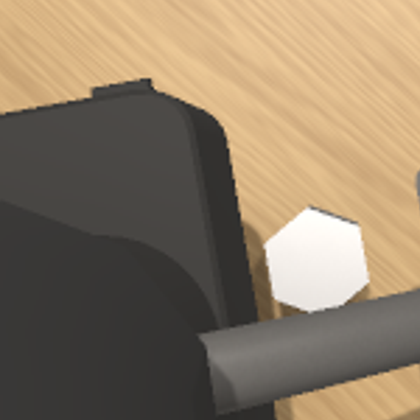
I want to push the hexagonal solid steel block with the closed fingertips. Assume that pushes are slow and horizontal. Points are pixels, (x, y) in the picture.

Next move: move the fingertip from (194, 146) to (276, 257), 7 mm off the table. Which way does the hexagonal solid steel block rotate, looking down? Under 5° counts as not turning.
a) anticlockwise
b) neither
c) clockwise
a
